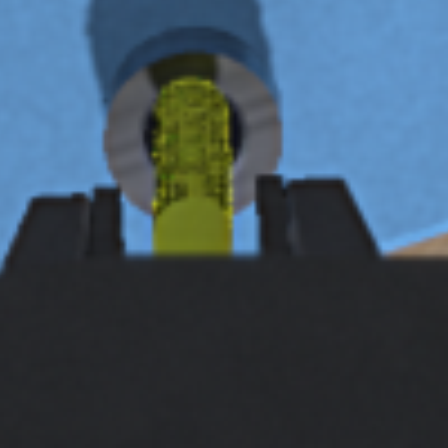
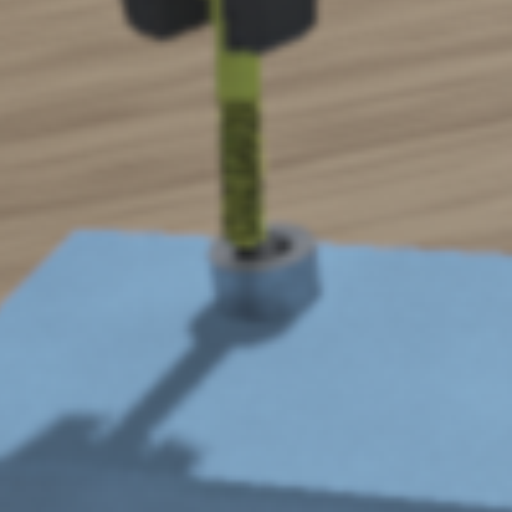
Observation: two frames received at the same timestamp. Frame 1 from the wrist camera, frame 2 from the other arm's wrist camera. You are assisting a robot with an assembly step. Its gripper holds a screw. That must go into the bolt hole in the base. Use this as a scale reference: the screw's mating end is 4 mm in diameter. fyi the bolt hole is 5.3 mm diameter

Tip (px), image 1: (191, 110)
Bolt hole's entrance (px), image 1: (193, 139)
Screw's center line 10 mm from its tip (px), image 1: (192, 204)
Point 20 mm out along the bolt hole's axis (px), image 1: (194, 272)
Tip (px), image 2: (243, 239)
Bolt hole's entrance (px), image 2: (261, 246)
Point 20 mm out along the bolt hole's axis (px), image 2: (227, 29)
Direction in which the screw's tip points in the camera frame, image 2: [0.00, 0.89, 0.45]
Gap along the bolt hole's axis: 2 mm
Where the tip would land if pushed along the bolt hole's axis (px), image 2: (246, 256)
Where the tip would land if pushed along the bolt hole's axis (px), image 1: (191, 100)
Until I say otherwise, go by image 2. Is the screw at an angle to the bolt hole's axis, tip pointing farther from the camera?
No
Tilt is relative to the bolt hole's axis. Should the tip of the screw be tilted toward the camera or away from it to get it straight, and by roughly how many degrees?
Away from the camera, 7°
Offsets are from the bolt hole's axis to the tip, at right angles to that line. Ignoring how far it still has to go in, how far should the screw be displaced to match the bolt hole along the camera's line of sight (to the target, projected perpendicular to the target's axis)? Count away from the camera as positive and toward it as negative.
+2 mm
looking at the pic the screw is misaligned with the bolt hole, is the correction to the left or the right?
to the right
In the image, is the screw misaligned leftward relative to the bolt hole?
Yes
